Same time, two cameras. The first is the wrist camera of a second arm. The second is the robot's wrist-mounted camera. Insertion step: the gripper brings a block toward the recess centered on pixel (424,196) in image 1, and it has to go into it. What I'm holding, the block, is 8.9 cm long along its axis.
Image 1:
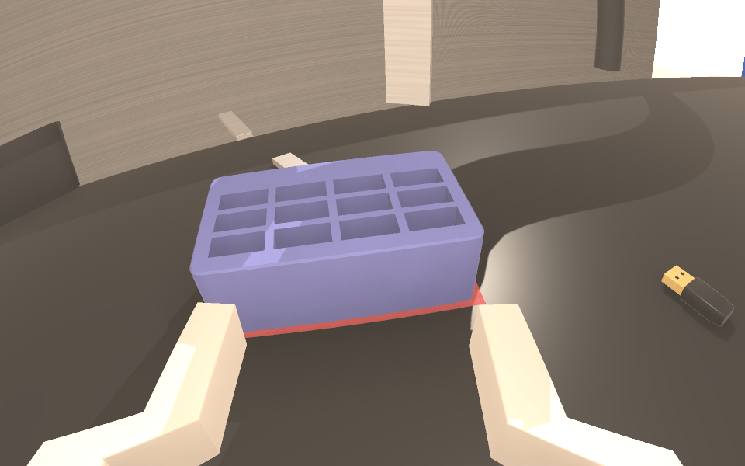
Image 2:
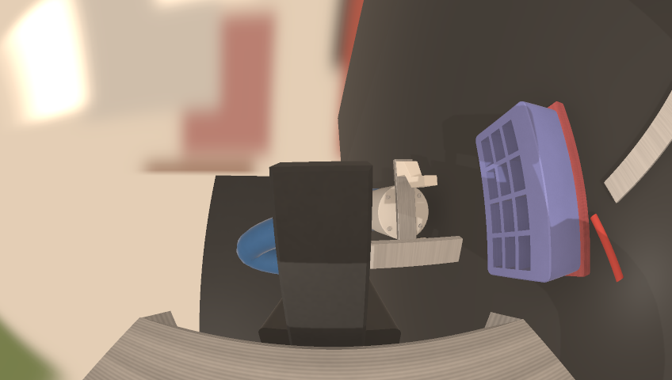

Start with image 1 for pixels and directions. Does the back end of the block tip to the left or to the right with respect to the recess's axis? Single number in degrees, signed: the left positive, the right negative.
0.0

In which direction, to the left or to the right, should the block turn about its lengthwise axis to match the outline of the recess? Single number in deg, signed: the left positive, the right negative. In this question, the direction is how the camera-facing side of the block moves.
-23.6

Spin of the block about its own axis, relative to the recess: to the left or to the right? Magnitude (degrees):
Left, 23.6°

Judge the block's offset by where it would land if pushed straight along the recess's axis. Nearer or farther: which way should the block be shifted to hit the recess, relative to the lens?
Farther

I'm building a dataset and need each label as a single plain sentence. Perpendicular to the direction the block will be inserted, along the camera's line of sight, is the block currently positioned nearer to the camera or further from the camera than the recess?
It is positioned nearer to the camera.
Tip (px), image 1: [408, 102]
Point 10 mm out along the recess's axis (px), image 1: [425, 174]
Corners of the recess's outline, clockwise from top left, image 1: [395, 191], [446, 185], [454, 201], [401, 207]
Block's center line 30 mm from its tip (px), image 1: [408, 12]
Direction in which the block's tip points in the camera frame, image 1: [0.04, 0.76, 0.65]
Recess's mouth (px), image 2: [510, 252]
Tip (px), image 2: [459, 248]
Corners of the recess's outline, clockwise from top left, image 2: [504, 237], [514, 236], [515, 269], [505, 268]
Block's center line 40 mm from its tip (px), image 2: [391, 254]
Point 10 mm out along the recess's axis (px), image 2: [498, 254]
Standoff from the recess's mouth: 39 mm
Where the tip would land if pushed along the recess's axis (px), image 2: [509, 242]
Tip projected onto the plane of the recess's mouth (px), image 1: [408, 198]

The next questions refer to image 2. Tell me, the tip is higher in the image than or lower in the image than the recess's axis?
Higher

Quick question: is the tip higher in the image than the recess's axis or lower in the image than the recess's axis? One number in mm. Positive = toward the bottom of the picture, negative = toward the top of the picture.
-7
